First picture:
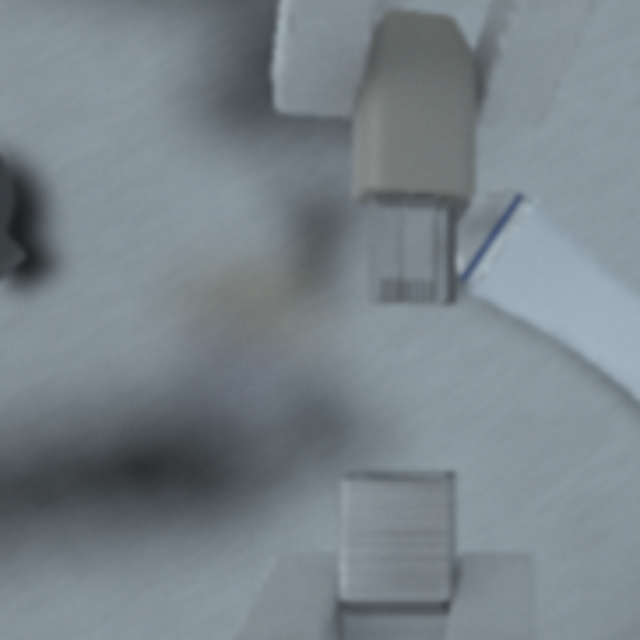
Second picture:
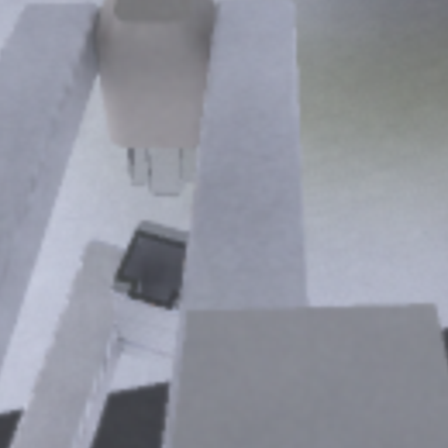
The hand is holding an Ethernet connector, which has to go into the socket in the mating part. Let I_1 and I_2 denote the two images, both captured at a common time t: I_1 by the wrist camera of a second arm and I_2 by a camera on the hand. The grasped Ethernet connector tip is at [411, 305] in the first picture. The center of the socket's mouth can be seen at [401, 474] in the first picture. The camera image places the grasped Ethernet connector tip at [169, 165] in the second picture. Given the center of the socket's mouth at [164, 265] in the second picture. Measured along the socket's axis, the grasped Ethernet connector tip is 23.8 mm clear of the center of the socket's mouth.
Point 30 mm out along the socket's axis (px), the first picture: [402, 257]
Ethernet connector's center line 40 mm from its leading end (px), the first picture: [416, 29]
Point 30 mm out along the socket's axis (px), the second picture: [151, 166]
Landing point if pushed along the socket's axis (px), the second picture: [178, 242]
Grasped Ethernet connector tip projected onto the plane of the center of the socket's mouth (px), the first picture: [410, 472]
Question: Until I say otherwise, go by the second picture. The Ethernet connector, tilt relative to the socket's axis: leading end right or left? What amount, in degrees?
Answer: Left, 1°
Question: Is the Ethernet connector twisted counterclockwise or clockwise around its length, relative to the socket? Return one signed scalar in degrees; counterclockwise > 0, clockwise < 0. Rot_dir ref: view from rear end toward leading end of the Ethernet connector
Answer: +18
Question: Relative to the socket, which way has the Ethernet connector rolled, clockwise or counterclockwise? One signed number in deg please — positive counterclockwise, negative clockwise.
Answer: +18
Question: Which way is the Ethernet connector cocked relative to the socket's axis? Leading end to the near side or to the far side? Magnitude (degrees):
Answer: 0°
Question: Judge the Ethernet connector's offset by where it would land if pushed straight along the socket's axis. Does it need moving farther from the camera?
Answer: No.
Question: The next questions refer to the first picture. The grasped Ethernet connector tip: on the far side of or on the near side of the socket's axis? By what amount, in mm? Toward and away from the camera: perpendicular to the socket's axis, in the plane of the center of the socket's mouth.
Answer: Far side, 4.4 mm
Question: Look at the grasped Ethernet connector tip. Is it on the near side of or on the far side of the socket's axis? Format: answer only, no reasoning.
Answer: Far side
